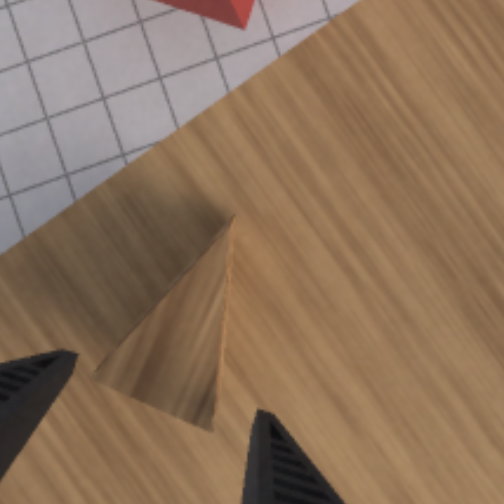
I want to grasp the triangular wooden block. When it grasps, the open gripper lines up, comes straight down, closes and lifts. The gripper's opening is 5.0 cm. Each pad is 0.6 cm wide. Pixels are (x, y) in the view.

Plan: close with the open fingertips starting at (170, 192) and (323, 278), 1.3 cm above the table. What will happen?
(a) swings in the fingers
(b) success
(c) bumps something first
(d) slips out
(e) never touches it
b
